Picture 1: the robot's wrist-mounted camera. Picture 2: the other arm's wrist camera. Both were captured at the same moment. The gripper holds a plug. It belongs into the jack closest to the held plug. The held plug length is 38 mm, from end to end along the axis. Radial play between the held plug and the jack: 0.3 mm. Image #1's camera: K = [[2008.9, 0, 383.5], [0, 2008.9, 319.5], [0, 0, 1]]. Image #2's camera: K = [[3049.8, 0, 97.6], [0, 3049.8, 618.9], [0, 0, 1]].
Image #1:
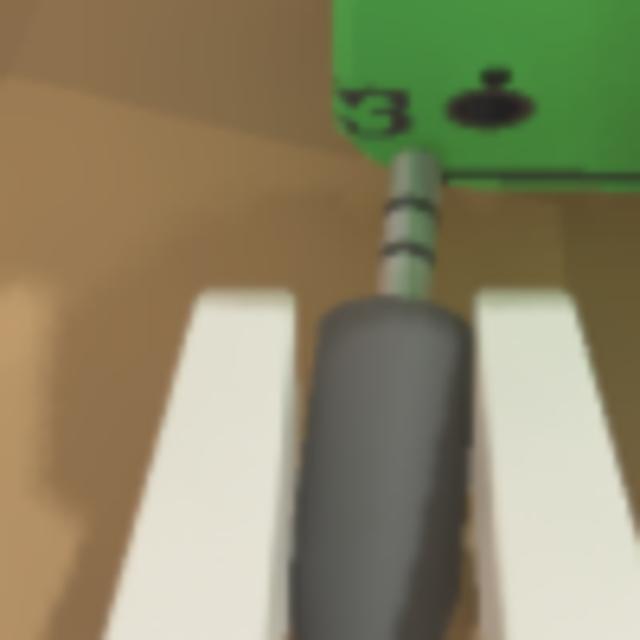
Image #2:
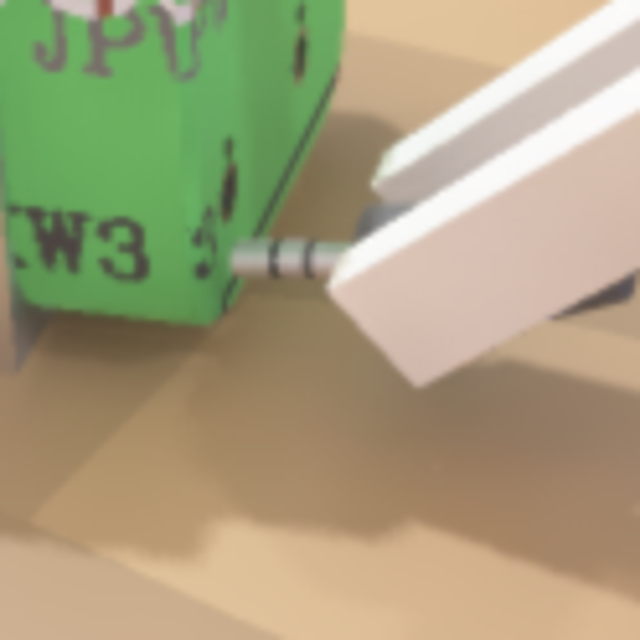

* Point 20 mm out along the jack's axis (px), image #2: [435, 215]
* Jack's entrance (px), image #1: [489, 108]
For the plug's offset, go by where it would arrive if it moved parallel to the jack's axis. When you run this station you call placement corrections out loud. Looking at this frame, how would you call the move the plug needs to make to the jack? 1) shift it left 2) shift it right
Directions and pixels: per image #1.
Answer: 2
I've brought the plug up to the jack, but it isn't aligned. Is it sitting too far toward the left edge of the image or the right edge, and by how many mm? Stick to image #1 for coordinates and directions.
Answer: The left edge, 4.8 mm
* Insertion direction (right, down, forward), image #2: [-0.95, -0.14, 0.27]
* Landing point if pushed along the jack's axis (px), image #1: [417, 137]
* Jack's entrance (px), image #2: [228, 192]
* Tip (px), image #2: [234, 259]
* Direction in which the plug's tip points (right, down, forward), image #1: [0.10, -0.85, 0.52]
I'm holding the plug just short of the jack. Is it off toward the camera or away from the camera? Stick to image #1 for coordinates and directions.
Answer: It's off away from the camera.
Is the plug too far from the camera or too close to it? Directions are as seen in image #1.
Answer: Too far from the camera, by 4.1 mm.
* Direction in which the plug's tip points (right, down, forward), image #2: [-0.89, -0.06, 0.45]
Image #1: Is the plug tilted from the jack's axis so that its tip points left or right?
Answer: Right
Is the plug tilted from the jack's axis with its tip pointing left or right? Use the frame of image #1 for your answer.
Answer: Right
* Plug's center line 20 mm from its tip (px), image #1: [389, 422]
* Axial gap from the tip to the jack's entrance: 1.7 mm
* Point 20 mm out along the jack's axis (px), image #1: [495, 400]
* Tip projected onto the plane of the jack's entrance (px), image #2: [217, 257]
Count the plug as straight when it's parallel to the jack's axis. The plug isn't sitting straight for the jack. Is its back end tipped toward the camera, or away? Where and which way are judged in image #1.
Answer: Toward
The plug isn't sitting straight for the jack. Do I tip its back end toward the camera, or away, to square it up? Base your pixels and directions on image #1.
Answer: Away
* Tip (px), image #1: [417, 159]
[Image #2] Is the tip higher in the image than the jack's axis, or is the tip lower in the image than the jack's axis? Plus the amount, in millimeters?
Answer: 6.1 mm lower
